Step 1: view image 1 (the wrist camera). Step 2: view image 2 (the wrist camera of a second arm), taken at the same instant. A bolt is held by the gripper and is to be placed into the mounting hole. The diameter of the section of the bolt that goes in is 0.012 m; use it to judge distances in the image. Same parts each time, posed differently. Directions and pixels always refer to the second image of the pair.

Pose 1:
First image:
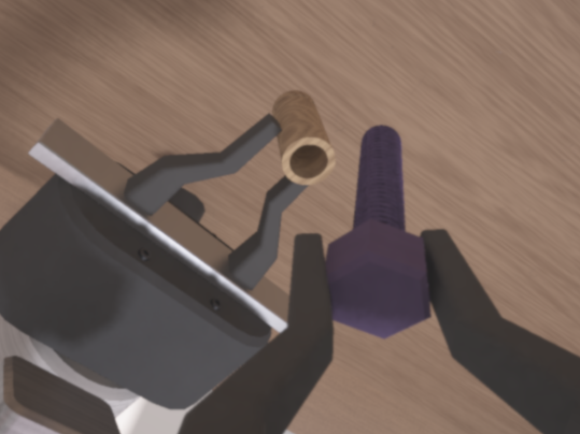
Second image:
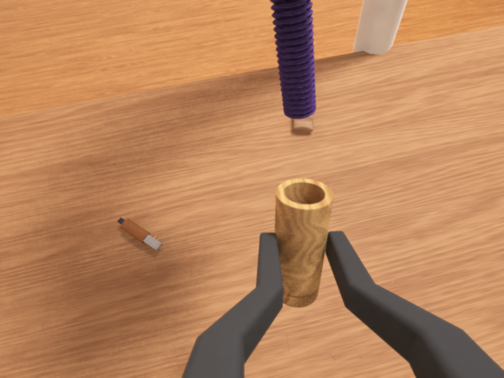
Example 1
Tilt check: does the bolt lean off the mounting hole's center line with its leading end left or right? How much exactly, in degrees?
right, 7 degrees
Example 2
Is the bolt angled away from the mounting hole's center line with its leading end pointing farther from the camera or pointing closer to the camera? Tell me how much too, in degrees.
farther, 14 degrees
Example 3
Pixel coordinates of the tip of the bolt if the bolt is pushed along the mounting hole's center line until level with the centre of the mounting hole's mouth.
(296, 159)

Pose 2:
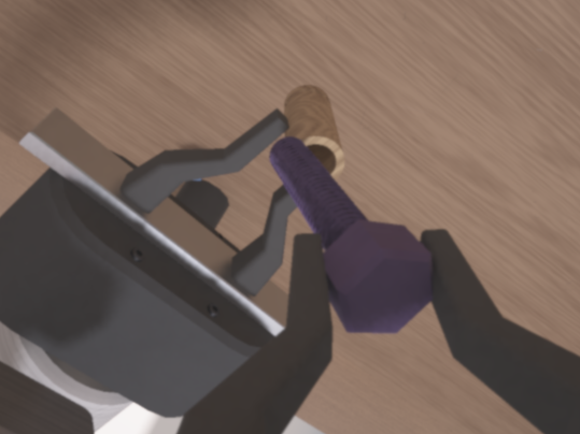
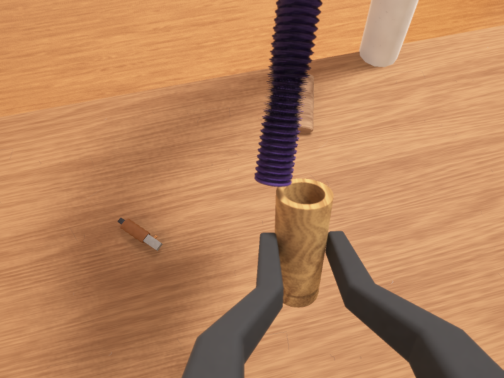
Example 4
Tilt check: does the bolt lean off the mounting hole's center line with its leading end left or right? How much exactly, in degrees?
left, 6 degrees
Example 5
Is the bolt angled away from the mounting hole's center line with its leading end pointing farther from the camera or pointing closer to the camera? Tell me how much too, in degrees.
closer, 15 degrees
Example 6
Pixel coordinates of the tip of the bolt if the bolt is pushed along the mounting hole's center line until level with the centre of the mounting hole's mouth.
(272, 197)

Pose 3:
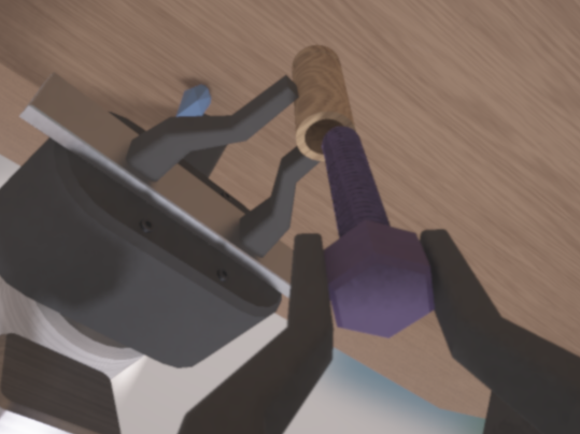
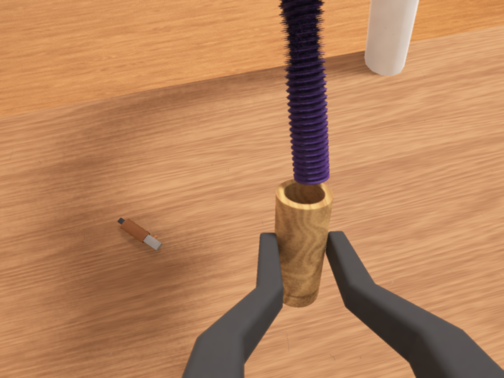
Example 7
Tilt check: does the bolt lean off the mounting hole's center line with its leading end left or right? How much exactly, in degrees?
right, 8 degrees
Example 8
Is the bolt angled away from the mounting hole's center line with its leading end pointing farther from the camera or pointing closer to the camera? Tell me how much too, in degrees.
closer, 5 degrees
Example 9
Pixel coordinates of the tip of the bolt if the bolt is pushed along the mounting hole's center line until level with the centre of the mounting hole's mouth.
(310, 187)

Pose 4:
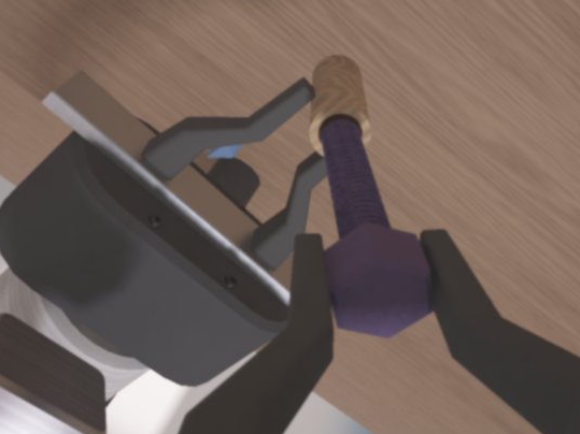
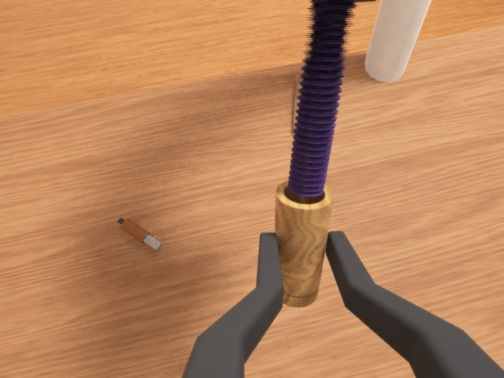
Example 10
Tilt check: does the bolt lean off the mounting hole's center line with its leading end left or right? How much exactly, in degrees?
left, 3 degrees
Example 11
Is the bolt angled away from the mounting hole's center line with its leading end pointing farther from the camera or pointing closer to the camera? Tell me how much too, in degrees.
closer, 4 degrees
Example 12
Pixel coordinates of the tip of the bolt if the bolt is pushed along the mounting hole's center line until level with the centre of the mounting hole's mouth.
(305, 192)

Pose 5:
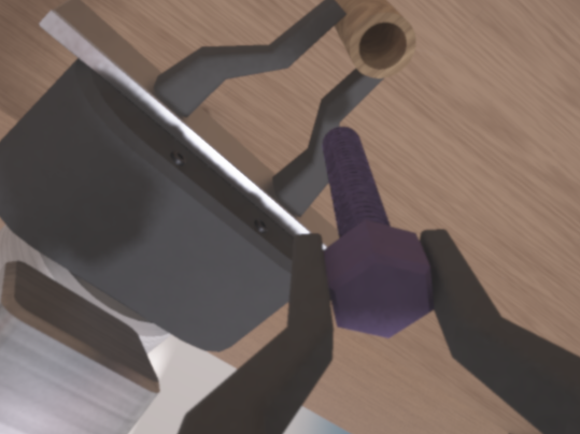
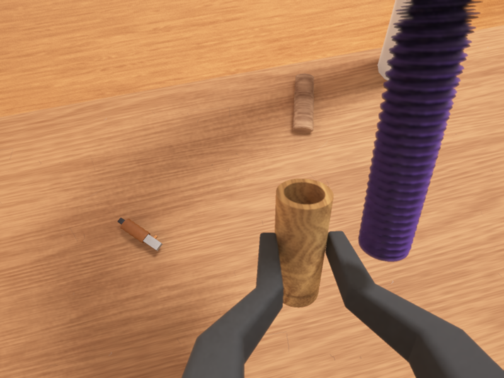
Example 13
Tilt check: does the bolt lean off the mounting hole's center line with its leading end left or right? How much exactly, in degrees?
right, 3 degrees
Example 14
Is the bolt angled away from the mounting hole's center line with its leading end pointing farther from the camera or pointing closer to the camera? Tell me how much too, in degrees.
farther, 1 degree
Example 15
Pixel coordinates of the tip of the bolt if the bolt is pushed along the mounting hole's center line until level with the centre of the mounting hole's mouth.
(381, 250)
